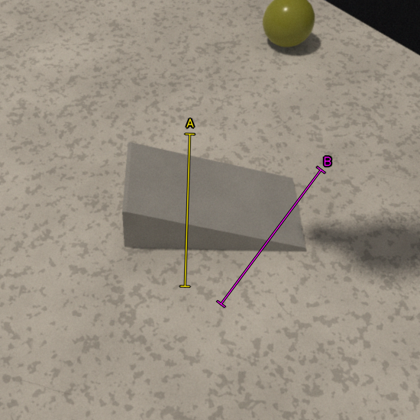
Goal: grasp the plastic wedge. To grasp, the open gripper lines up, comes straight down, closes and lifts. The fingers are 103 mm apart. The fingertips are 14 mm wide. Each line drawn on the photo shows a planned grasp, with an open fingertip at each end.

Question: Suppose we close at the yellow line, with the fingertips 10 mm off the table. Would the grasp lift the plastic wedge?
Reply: Yes.
